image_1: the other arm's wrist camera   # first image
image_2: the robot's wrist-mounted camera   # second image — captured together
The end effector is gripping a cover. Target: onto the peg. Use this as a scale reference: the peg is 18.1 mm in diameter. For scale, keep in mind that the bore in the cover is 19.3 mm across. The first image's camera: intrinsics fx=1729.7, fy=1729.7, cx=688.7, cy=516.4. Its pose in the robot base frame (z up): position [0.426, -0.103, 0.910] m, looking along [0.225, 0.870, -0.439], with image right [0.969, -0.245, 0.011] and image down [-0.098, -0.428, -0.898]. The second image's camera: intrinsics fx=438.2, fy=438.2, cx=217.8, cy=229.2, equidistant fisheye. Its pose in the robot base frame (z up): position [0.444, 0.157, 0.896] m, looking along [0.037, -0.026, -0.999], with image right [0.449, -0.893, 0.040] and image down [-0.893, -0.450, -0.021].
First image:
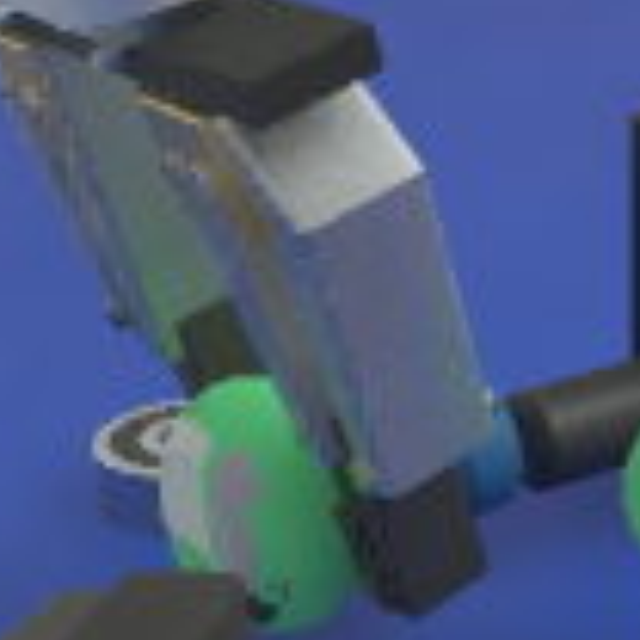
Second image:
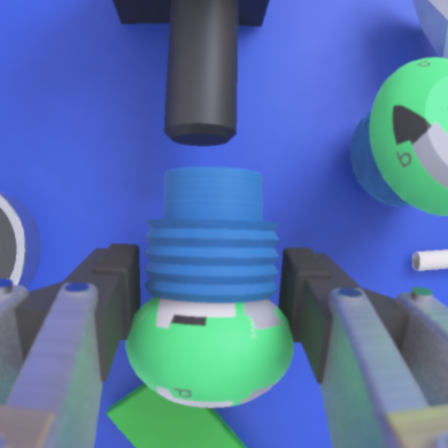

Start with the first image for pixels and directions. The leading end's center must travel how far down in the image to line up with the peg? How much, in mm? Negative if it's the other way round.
+2.3
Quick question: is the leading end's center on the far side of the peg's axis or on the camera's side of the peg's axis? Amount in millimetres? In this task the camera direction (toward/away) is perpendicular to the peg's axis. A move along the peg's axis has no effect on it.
5.1 mm to the camera's side
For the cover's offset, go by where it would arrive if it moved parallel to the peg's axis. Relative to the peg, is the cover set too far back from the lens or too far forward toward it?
Too far forward toward the lens, 5.1 mm.
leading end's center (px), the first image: [483, 441]
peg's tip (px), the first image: [517, 445]
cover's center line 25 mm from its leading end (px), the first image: [350, 480]
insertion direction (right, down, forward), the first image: [0.77, -0.27, 0.58]
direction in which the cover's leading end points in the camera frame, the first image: [0.77, -0.27, 0.58]
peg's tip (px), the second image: [200, 140]
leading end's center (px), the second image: [213, 174]
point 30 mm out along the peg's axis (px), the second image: [196, 262]
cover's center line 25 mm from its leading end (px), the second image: [211, 281]
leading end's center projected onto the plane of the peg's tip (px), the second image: [214, 136]
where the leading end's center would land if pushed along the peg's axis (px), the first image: [528, 428]
